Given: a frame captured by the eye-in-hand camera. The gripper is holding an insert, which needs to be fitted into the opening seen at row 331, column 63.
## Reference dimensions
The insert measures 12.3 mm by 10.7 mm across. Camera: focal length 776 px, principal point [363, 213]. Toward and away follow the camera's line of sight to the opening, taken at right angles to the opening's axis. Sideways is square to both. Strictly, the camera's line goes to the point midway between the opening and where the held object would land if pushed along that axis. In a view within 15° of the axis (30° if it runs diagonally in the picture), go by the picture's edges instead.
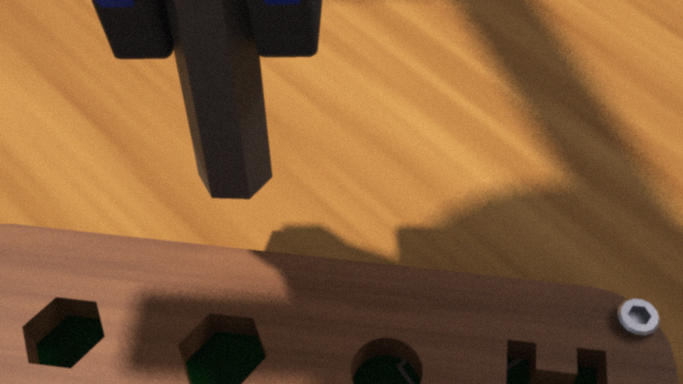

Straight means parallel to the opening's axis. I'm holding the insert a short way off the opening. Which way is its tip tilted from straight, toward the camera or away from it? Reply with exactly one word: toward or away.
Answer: toward
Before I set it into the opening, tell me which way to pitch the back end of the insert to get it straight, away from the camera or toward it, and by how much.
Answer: Toward the camera by 6°
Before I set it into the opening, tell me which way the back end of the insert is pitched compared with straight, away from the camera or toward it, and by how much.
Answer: Away from the camera by 6°
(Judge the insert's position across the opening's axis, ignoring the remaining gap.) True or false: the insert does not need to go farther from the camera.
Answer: True
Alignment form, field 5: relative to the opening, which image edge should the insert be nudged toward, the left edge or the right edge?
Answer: Left edge
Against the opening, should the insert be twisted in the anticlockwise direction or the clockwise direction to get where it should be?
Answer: clockwise
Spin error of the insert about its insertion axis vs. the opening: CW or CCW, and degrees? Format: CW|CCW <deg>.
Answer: CCW 6
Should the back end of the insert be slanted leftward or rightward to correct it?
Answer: It should be slanted leftward.
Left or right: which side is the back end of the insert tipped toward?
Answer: Right
